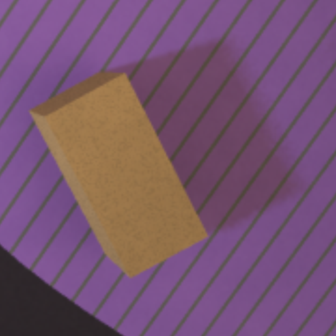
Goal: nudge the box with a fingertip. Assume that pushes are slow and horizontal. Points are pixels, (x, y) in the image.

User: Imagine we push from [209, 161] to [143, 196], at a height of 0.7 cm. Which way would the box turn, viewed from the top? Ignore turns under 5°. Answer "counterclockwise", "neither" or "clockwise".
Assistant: clockwise
